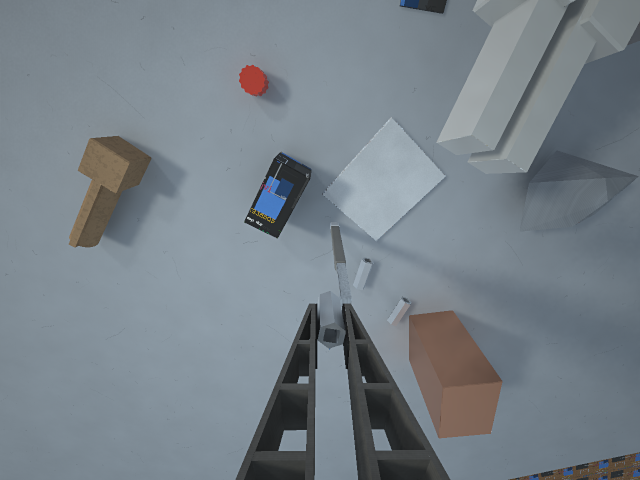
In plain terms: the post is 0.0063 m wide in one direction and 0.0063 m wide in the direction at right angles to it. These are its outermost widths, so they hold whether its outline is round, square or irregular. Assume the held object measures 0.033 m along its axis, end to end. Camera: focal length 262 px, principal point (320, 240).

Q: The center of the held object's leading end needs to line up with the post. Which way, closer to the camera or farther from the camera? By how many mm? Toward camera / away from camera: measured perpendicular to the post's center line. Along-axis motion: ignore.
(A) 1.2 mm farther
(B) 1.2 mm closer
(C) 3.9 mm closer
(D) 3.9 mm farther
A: D

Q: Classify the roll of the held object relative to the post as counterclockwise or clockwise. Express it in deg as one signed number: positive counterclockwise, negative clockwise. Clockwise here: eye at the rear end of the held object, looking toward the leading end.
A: -11

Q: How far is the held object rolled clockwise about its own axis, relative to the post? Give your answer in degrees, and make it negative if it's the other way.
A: 11

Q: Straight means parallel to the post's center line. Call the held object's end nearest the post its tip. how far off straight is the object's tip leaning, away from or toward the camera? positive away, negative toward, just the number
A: +11°

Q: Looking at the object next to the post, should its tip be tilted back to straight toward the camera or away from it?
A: Its tip should be tilted back toward the camera.
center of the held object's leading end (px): (328, 301)
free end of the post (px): (346, 303)
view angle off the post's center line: 39°
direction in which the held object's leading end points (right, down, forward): [-0.02, -0.24, 0.97]
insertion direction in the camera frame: [-0.01, -0.42, 0.91]
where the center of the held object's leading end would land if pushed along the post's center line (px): (328, 299)
